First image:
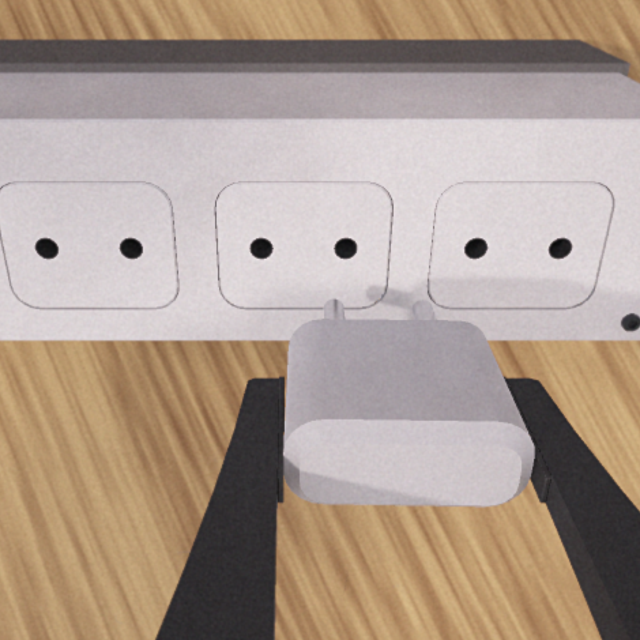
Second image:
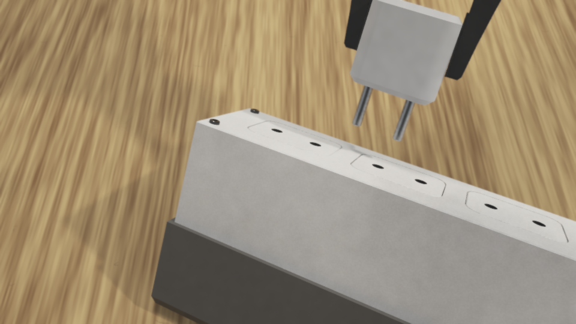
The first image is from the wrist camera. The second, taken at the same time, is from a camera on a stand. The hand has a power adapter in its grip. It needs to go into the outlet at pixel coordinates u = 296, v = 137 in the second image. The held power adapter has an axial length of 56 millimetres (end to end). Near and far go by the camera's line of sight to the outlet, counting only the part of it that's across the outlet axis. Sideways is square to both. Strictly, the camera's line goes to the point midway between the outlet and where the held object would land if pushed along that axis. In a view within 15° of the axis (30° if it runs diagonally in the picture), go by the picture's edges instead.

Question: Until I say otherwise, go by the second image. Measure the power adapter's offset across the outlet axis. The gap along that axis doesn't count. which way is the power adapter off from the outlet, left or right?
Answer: right
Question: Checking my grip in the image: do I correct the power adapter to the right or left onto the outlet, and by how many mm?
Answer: Left, 33 mm
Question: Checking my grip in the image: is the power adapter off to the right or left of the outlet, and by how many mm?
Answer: Right, 33 mm
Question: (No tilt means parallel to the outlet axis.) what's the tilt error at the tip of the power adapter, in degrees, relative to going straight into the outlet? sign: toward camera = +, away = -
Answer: -3°
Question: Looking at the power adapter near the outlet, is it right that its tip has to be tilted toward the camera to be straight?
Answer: Yes
